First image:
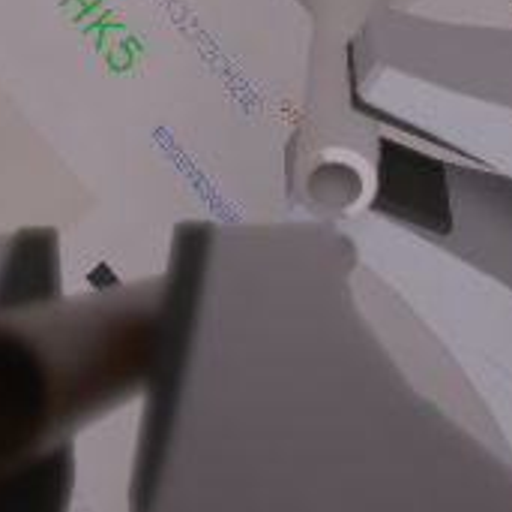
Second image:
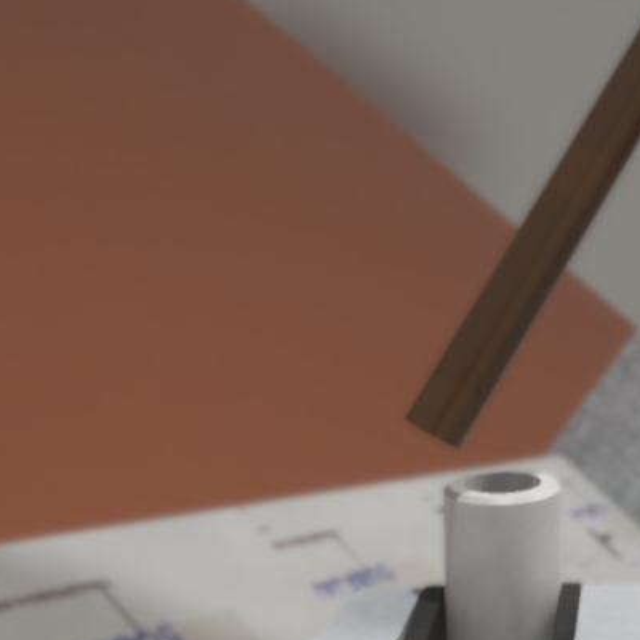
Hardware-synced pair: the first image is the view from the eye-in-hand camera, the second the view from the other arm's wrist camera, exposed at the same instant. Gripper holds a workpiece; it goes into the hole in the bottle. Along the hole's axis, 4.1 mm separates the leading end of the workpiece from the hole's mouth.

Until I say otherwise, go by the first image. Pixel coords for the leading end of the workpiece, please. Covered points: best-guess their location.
(336, 255)

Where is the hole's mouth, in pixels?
(334, 185)

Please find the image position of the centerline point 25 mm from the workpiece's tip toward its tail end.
(316, 263)

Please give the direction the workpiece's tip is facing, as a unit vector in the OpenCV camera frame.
[0.01, 0.20, 0.98]

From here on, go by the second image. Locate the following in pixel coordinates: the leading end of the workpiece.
(431, 434)

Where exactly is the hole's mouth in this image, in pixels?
(502, 482)

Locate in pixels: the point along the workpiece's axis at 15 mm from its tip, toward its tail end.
(542, 247)

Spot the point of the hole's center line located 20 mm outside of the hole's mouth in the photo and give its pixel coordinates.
(498, 197)

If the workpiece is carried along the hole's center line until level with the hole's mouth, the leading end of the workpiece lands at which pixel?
(432, 494)

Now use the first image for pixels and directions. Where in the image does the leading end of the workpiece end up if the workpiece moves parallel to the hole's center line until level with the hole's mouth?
(338, 230)

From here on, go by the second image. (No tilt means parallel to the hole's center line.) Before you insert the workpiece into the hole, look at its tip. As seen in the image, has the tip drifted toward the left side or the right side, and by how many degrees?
The left side, 31 degrees

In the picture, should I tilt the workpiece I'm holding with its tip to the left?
No

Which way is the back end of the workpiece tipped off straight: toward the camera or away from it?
The back end is tipped away from the camera.

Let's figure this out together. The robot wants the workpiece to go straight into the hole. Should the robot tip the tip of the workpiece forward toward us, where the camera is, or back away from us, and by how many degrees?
Back away from us, 15 degrees.

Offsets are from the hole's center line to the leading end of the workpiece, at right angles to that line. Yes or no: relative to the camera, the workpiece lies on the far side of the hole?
No

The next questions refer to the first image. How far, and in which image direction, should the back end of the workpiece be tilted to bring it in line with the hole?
4° to the right

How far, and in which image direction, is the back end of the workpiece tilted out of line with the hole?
4° to the left
